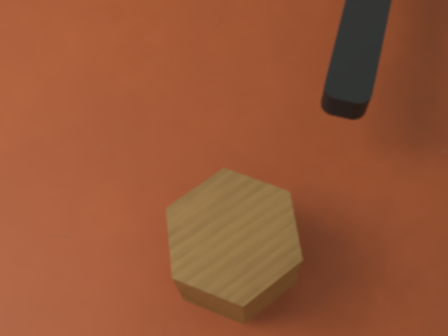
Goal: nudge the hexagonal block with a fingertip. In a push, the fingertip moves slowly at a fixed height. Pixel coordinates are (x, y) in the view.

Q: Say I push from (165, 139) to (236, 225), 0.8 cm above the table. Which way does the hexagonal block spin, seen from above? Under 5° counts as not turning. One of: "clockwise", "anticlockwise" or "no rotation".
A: clockwise
